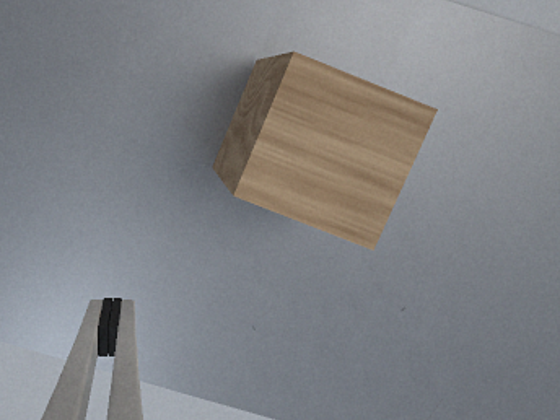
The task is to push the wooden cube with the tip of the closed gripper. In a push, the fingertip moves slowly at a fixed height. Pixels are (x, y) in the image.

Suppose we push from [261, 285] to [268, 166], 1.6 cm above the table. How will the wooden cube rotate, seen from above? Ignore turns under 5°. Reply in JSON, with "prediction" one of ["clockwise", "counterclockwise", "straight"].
{"prediction": "clockwise"}
